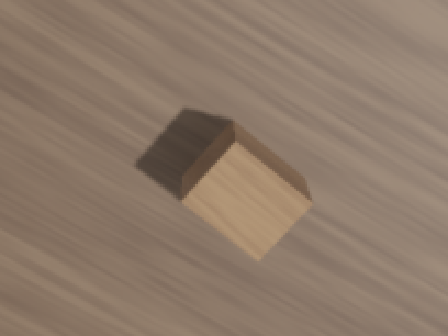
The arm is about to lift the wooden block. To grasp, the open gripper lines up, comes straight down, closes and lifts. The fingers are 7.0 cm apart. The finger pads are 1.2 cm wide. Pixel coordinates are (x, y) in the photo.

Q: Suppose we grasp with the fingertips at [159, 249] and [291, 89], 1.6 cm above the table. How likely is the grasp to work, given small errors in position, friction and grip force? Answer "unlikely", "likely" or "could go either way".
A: likely
